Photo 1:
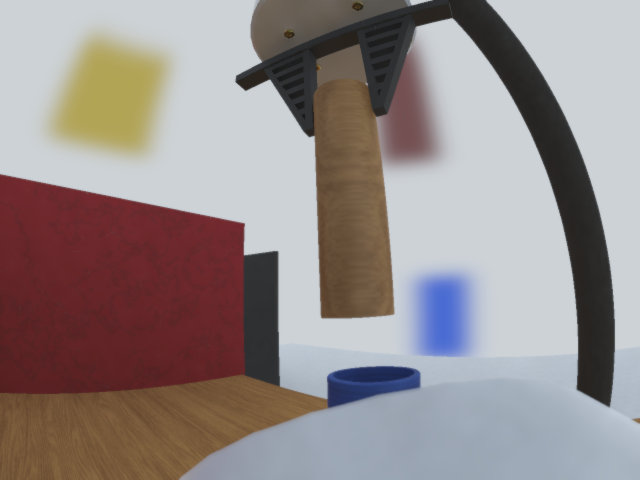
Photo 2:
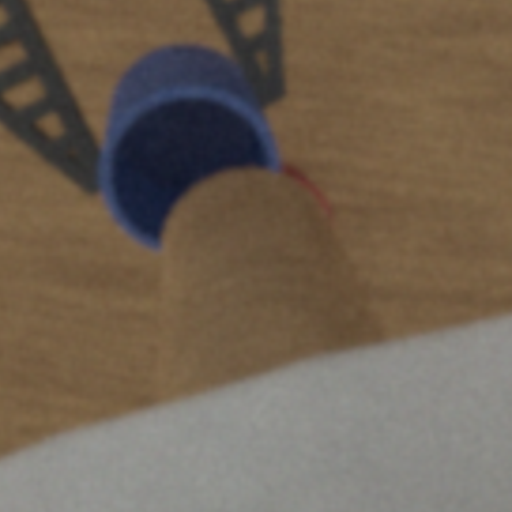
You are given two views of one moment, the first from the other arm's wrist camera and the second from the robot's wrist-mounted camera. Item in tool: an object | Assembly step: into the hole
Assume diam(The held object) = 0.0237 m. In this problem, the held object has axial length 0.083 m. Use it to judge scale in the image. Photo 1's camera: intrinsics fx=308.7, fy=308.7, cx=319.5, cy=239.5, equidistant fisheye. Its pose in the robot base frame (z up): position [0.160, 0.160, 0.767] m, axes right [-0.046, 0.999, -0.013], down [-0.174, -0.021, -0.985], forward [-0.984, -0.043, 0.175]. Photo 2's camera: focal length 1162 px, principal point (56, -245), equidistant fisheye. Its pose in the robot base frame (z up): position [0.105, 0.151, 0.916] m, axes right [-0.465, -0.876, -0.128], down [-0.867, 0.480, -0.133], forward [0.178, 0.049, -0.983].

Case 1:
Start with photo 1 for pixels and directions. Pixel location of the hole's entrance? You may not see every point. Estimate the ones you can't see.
(373, 373)

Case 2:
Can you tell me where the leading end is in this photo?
(357, 316)

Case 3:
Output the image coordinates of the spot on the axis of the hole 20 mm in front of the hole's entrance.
(372, 306)

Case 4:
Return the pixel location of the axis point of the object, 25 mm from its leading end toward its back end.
(353, 240)

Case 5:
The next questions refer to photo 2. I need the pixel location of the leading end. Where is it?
(247, 250)

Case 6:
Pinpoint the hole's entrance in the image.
(190, 173)

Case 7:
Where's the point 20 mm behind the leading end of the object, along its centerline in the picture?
(258, 299)

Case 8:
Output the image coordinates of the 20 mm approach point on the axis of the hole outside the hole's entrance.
(194, 214)

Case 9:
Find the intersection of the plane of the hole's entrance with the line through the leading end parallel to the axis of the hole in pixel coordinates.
(239, 211)

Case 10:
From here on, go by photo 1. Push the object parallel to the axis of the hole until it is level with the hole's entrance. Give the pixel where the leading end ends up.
(359, 369)

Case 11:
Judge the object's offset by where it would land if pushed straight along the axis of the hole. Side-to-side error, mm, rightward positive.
-4.5 mm

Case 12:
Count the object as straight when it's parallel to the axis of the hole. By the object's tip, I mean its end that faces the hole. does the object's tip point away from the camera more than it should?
yes

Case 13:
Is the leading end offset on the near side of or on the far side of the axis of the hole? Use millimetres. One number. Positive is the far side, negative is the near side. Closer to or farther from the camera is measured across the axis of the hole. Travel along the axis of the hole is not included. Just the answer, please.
8.6

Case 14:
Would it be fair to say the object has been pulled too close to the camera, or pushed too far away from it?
pushed

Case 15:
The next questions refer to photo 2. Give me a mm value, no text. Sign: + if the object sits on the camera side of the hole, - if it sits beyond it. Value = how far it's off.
-7.4

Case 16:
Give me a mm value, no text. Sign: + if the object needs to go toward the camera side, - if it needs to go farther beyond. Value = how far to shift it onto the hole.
7.4

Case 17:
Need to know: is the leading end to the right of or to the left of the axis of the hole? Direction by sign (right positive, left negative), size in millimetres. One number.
6.3

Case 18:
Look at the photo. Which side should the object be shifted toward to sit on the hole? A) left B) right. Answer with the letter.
A
